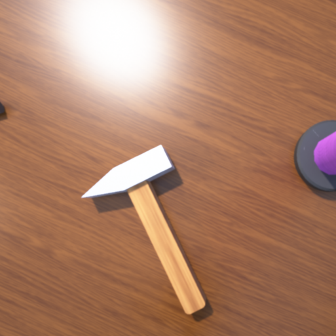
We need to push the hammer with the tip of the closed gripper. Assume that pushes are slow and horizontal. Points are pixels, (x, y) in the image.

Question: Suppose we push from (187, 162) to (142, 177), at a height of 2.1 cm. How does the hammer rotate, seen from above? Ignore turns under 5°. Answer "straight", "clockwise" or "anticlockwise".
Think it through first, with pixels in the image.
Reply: In the image, it goes mostly left.
The center of mass is at (138, 179).
The push's line passes through the center of mass.
Pushing left, through the center of mass, slides it with almost no turn.
Answer: straight
